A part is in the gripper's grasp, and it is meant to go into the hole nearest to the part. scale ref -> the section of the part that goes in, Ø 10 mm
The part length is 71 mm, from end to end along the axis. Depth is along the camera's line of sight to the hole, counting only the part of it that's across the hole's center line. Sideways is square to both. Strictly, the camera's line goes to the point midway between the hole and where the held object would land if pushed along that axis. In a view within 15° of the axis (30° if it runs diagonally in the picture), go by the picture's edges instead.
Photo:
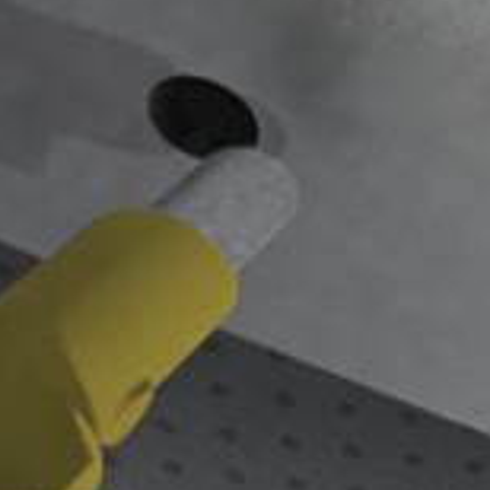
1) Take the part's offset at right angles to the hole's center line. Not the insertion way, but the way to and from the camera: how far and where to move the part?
4.3 mm farther from the camera
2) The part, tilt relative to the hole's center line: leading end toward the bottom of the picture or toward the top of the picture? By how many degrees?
2° down
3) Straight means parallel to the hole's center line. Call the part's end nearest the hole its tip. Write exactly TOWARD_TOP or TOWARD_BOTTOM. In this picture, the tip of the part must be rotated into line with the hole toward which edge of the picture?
TOWARD_TOP
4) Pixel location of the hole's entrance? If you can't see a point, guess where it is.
[203, 119]
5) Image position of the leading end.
[252, 185]
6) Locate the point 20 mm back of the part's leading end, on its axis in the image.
[120, 306]
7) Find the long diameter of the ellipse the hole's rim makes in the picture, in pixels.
118
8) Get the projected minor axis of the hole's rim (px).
78
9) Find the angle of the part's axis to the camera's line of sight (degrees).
48
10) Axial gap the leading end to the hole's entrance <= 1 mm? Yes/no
no
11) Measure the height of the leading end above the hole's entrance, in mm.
7.4
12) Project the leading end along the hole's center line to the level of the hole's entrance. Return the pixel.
[292, 145]
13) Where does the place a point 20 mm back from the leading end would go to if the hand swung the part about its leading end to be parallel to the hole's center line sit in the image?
[128, 310]
